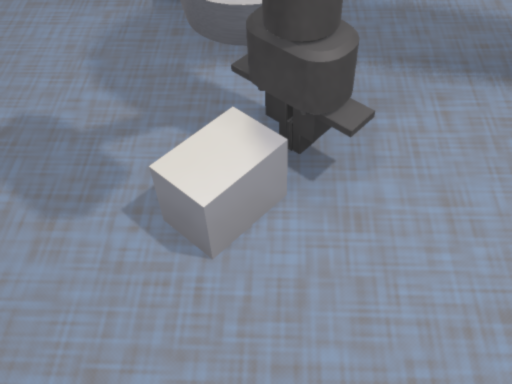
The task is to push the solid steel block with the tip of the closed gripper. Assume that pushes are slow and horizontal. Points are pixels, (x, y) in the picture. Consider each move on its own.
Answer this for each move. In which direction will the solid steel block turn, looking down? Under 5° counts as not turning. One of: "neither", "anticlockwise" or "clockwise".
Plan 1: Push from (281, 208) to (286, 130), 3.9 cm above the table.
anticlockwise
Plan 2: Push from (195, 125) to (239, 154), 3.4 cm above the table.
clockwise
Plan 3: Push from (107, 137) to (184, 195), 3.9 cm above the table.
anticlockwise
